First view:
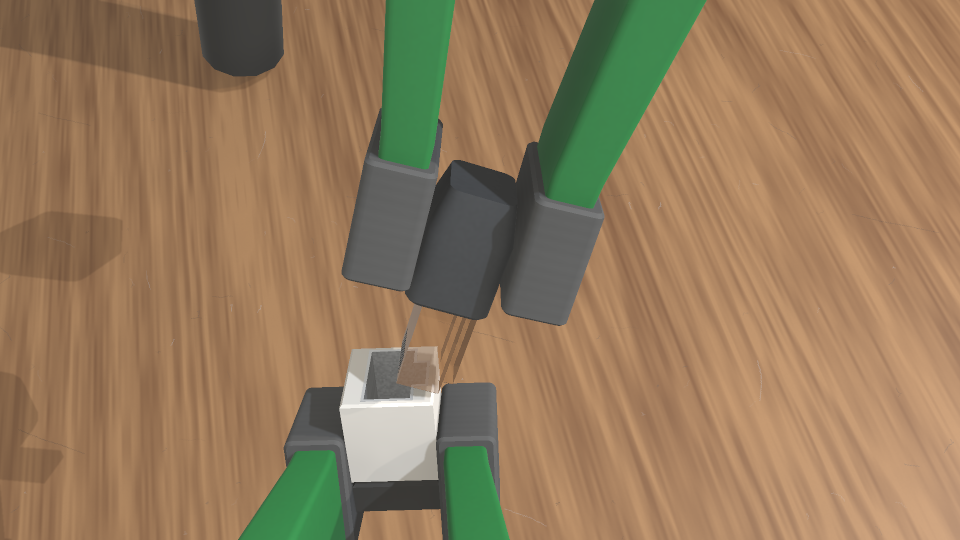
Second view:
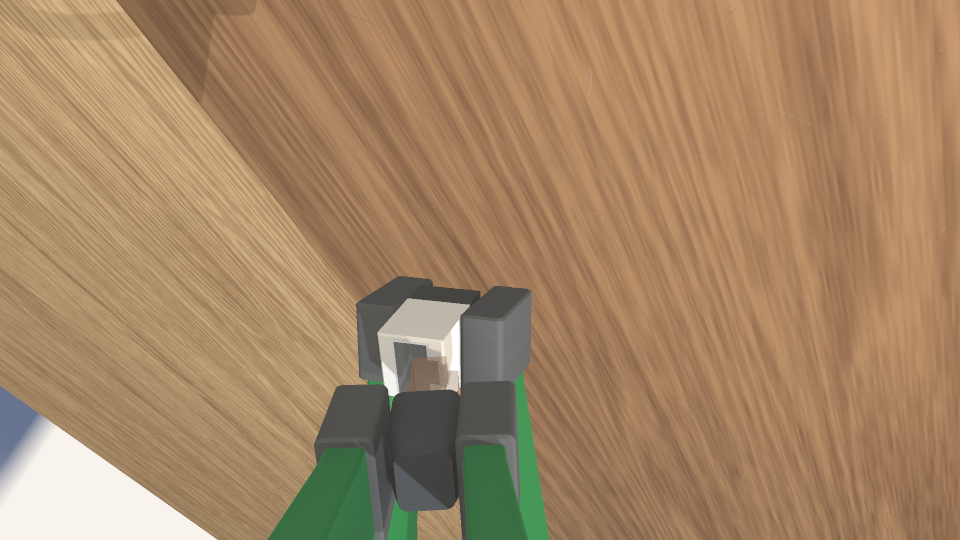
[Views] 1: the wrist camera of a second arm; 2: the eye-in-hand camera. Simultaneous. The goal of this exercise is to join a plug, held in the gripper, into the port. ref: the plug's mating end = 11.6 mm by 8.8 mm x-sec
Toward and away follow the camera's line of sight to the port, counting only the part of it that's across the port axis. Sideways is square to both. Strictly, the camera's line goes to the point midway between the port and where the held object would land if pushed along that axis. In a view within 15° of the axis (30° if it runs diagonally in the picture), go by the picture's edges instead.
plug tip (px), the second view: (431, 382)
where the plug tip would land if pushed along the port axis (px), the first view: (420, 377)
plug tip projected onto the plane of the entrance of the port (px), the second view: (435, 376)
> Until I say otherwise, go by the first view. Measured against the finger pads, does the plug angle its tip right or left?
left
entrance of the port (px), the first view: (390, 374)
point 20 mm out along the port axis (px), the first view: (377, 267)
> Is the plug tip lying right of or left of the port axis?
right
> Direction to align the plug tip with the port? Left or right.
left
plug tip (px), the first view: (419, 367)
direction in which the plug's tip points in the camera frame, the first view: [-0.30, 0.83, 0.46]
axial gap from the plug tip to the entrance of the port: 2.0 mm
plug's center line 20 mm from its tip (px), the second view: (427, 438)
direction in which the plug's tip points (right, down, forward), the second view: [-0.02, -0.38, 0.92]
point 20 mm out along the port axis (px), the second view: (369, 425)
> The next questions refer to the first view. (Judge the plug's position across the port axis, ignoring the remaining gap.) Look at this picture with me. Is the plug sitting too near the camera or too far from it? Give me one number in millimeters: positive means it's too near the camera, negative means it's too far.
+1.7 mm
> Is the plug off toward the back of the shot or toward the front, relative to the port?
Toward the front
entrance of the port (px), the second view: (412, 369)
